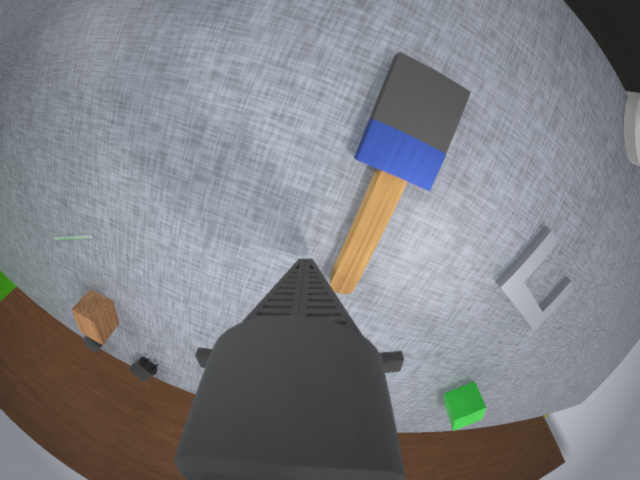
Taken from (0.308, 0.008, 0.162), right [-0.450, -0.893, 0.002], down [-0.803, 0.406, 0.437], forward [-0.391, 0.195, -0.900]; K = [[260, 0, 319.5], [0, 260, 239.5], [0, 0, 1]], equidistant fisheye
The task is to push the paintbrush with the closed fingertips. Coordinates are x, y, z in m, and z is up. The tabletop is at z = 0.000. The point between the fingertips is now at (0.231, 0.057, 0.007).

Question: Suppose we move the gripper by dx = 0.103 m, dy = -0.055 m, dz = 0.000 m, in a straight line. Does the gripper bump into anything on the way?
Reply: No.

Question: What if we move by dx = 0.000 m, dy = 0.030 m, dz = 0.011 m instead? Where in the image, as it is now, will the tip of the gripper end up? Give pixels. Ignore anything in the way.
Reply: (266, 285)
